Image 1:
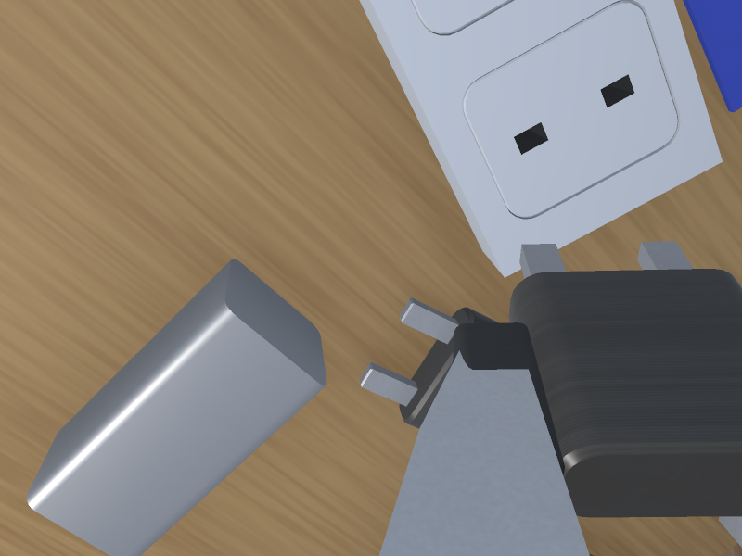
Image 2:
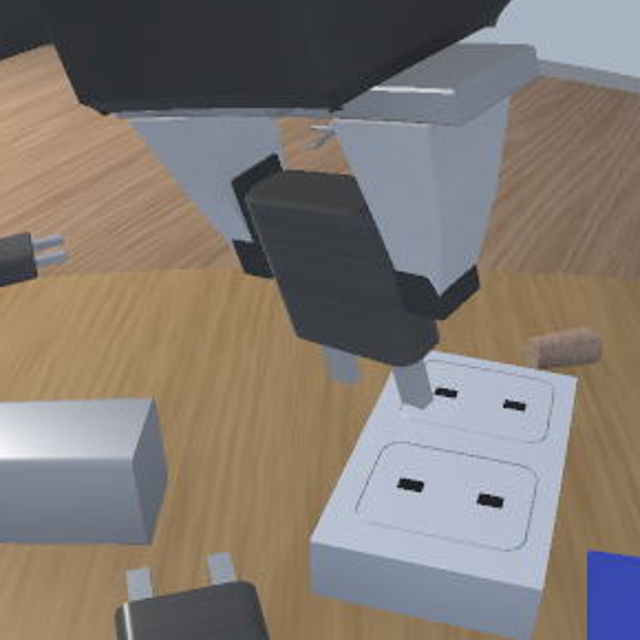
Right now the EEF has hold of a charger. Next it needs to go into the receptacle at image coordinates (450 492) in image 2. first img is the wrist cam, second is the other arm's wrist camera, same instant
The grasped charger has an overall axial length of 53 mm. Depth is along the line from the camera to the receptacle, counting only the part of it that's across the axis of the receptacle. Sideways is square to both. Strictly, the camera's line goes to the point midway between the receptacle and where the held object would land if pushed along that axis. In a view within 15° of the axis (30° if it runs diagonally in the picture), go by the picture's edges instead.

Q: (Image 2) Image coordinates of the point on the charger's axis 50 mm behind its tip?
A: (323,201)

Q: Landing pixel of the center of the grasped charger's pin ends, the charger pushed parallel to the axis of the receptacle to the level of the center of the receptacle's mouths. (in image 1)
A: (527,196)

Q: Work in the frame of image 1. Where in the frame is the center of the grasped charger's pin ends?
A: (596,250)

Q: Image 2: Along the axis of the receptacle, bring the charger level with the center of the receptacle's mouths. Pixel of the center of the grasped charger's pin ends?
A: (377,509)

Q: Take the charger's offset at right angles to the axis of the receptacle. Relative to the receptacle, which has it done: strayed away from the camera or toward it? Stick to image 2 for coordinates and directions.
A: toward

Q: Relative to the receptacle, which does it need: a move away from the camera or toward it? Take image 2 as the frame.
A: away

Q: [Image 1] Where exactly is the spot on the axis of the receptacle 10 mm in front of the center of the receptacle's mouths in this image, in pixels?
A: (592,122)

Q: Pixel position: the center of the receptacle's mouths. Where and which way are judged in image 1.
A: (574,115)

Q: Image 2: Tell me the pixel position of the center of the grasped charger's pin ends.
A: (381,390)

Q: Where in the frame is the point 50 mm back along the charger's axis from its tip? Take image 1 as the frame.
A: (695,465)

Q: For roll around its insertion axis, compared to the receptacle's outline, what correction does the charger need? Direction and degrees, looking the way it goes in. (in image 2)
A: Counterclockwise 25.1°

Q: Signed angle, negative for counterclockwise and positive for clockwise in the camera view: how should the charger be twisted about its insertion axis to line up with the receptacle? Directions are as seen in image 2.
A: -25.1°

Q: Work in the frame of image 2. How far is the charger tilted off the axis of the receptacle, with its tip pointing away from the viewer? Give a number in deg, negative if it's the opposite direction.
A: 5.6

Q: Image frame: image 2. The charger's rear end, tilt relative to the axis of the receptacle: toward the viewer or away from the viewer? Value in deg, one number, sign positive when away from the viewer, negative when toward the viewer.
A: -5.6

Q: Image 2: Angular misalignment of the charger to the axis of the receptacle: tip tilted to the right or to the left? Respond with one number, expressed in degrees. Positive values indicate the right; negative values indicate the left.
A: 14.7

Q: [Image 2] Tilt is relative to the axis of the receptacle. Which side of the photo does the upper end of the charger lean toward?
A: The left.

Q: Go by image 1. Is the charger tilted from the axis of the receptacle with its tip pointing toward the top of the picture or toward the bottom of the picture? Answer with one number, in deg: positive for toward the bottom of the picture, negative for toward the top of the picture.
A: -15.7
